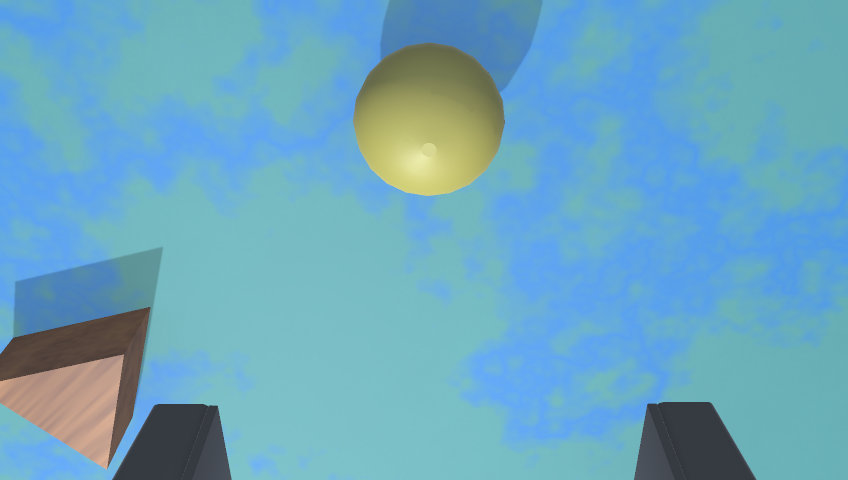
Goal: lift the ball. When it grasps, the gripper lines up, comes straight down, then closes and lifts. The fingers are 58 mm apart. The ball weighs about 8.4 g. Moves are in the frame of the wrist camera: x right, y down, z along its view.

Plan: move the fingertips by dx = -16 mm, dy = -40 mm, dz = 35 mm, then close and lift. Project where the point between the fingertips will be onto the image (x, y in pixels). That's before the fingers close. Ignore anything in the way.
[344, 192]

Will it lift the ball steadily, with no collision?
No

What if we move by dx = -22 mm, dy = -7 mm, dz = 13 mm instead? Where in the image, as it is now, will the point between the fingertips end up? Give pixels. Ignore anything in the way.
[294, 392]
